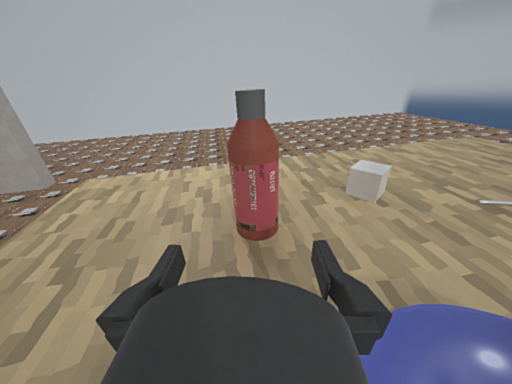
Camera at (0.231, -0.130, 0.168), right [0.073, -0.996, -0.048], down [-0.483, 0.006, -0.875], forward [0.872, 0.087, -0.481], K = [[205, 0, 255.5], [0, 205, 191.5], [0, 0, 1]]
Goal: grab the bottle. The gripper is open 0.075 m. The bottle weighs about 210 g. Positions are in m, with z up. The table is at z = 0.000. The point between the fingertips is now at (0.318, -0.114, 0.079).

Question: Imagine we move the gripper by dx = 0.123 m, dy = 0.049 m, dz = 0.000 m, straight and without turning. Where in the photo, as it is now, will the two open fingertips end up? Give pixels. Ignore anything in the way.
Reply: (183, 172) and (249, 169)

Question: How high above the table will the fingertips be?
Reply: 0.079 m

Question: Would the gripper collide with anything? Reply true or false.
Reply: true

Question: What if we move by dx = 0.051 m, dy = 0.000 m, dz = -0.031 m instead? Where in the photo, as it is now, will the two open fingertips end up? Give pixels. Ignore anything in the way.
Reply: (213, 235) and (299, 233)

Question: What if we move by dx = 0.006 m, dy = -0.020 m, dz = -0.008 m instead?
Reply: (220, 256) and (342, 252)

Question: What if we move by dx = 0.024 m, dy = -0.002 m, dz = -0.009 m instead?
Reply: (202, 238) and (308, 235)

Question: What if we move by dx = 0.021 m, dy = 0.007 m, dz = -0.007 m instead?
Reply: (188, 239) and (296, 235)

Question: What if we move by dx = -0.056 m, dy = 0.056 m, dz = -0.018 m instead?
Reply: (12, 381) and (189, 379)

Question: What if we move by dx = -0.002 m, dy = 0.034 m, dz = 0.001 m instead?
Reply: (127, 254) and (253, 250)

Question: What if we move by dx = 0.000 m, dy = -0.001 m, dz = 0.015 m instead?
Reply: (179, 233) and (316, 229)

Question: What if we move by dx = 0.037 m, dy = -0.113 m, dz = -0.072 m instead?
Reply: (343, 285) and (431, 282)
